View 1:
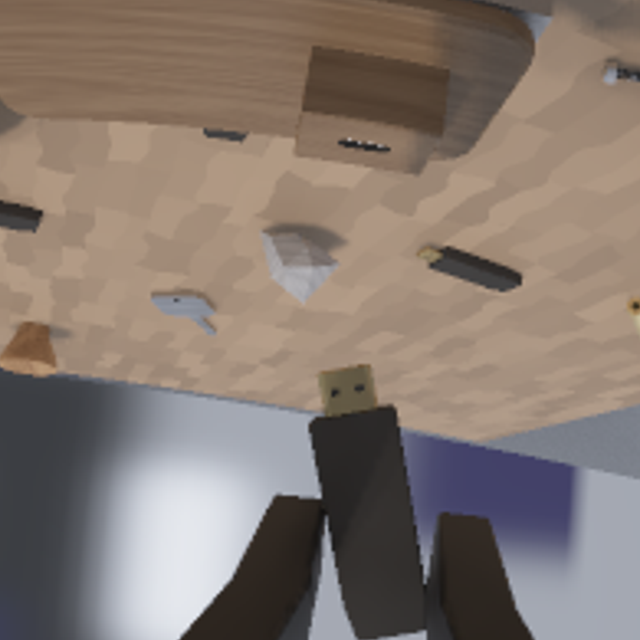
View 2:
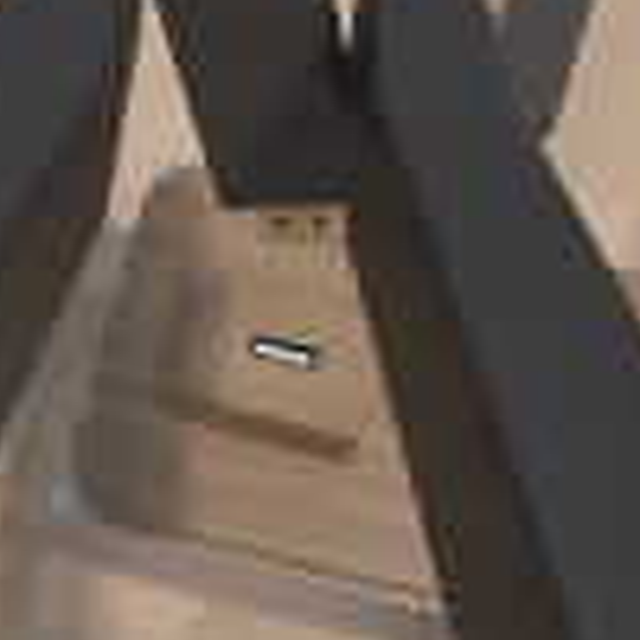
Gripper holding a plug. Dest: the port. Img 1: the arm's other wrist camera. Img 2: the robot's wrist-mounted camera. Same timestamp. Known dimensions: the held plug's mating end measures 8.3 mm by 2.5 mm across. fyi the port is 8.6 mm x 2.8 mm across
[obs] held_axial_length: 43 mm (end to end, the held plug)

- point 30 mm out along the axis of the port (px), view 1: x=343, y=319
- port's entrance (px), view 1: x=364, y=146
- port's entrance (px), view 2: x=285, y=352
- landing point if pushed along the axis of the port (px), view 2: x=277, y=350
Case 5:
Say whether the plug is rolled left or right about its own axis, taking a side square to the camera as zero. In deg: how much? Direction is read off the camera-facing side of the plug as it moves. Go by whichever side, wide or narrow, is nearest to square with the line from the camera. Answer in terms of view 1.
Can't tell exactly from this view: probably between 25° left and 3° right. A closer look or another angle would help.
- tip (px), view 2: x=307, y=233
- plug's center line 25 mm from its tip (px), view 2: x=258, y=46
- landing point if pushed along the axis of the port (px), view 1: x=370, y=147
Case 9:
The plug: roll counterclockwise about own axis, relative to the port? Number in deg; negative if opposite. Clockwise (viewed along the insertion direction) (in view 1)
9
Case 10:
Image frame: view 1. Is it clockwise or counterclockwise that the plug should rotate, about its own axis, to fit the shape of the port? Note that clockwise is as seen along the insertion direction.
clockwise
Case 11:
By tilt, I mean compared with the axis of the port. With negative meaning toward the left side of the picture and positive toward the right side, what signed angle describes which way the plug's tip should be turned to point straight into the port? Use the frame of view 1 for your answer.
+17°
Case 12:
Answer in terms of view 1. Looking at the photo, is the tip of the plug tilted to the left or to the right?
To the left.
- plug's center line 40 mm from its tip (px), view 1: x=388, y=612
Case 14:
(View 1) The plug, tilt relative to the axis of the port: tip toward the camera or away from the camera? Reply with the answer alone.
toward
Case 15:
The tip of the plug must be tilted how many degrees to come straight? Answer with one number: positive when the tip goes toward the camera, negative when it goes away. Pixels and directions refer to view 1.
-16°
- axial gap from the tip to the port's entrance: 37.5 mm
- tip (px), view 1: x=343, y=368
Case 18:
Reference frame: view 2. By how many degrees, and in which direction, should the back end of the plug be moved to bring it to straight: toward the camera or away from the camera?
14°, toward the camera
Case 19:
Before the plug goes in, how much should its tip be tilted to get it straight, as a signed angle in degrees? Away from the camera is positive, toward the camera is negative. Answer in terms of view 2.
+14°
